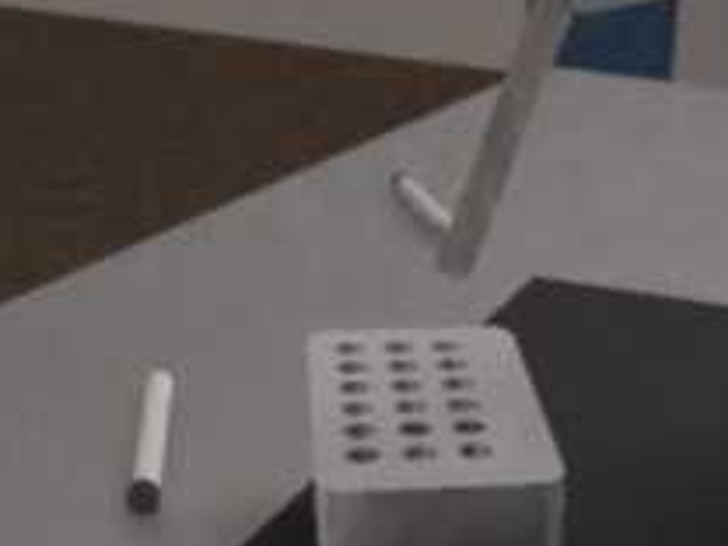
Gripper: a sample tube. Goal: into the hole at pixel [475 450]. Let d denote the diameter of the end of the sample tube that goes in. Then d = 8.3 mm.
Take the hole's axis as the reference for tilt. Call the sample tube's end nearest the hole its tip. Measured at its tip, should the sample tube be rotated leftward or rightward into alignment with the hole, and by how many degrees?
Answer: Rightward, 21°
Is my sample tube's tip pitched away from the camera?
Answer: No.
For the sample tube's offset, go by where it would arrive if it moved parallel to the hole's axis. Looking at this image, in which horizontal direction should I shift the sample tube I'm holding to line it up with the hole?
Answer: To the right.
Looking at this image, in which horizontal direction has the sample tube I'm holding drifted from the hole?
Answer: To the left.
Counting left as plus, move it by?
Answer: -6 mm
